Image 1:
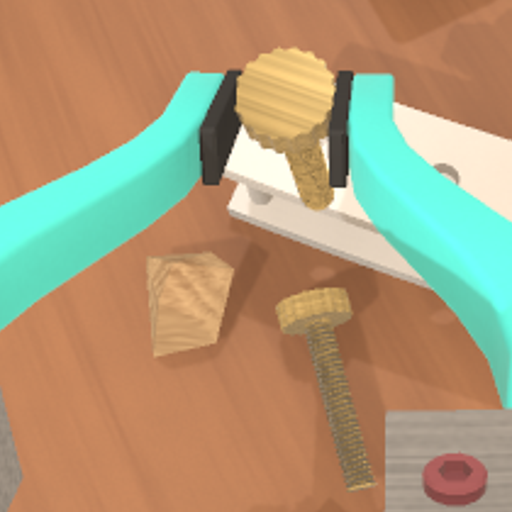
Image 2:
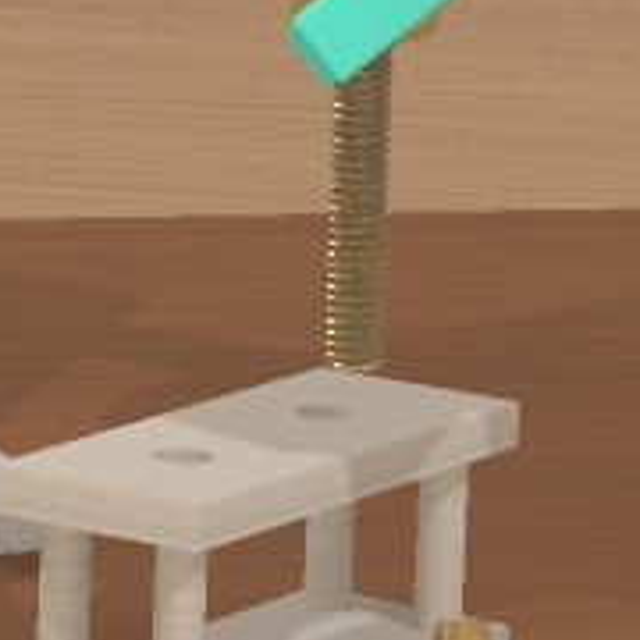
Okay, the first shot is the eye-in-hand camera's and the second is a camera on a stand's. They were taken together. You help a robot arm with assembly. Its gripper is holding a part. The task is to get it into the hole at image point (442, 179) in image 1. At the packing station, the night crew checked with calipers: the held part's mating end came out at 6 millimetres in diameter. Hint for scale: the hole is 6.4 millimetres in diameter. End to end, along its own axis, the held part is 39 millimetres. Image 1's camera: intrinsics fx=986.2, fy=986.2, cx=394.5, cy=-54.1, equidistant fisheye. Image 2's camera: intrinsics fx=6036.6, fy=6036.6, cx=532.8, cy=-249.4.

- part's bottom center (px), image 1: (317, 195)
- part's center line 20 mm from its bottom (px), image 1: (302, 148)
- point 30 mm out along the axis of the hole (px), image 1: (452, 107)
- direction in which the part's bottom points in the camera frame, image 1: [0.05, 0.58, 0.81]
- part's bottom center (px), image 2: (353, 364)
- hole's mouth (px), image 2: (324, 412)
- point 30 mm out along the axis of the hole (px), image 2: (337, 125)
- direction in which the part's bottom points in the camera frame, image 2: [-0.04, 0.98, 0.17]
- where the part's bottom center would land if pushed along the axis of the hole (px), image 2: (349, 465)
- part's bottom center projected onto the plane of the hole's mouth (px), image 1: (321, 215)

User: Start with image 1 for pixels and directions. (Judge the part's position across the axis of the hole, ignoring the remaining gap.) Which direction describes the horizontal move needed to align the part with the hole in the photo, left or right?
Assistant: Right

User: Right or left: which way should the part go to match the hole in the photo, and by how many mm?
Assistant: Right, 22 mm

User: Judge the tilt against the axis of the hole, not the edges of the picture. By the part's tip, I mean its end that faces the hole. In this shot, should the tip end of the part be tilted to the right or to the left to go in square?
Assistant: It should be tilted to the left.

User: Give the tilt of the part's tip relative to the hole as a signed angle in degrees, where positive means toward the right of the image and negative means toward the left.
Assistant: +3°

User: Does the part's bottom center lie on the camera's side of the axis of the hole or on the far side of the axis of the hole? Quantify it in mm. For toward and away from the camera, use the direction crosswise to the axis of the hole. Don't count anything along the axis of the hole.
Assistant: camera's side, 7 mm

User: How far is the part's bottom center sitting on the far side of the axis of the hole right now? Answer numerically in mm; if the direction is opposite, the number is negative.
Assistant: -7

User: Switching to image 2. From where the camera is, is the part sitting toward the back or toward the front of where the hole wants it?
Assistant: front

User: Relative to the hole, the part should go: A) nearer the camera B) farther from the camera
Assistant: B
